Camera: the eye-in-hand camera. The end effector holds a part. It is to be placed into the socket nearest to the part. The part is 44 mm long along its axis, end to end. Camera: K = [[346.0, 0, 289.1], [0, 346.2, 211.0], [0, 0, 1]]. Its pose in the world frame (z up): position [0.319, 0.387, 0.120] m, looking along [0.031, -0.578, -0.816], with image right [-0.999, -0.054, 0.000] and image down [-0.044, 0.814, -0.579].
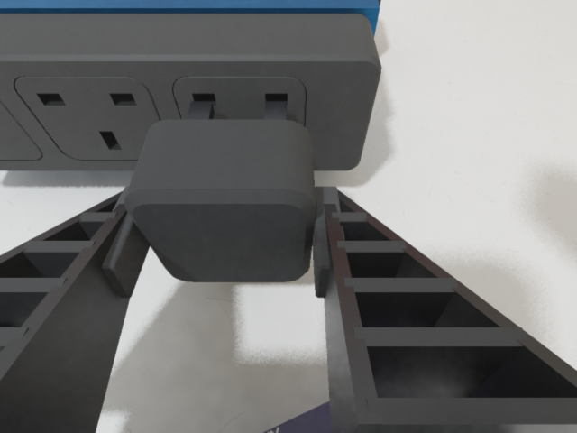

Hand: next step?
It's lined up and straight, so slide it straight in.
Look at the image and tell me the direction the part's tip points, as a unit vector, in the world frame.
[0.05, -1.00, 0.00]
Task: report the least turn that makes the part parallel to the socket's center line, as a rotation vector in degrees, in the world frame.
[0, 0, 0]
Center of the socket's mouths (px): (243, 123)
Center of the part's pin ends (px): (243, 130)
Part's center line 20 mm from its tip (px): (237, 177)
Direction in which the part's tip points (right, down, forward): [0.00, -0.82, 0.58]
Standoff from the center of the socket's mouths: 2.9 mm
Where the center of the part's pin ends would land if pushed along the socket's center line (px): (243, 124)
